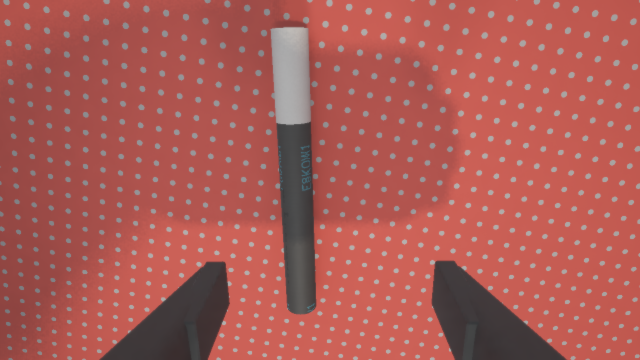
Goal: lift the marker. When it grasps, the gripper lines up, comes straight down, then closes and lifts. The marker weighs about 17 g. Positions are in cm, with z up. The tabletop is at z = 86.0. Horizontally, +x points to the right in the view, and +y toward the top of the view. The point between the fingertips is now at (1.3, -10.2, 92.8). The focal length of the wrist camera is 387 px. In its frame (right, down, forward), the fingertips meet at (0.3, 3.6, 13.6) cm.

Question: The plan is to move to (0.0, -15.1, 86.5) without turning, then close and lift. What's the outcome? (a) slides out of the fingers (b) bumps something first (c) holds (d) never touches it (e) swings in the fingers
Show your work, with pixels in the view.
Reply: Open fingertips: (238, 296) and (369, 296)
Their height above the table: 0.5 cm
Way in: clear.
The fingers overlap it by 1.1 cm from their tips.
Width at the pads: 1.5 cm
Once gripped, the pads press on it head-on.
Weight: about 17 g
Center of mass: (296, 182), 6.7 cm horizontally from the middle of where it's gripped
The pads can hold that.
Answer: c

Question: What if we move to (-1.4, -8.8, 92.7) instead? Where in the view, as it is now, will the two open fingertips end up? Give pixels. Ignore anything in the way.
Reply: (148, 244) and (356, 243)

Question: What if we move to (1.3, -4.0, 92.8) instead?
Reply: (213, 108) and (450, 105)

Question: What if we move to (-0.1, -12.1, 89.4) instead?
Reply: (219, 277) and (379, 277)

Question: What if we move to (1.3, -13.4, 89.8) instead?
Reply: (249, 308) and (408, 307)
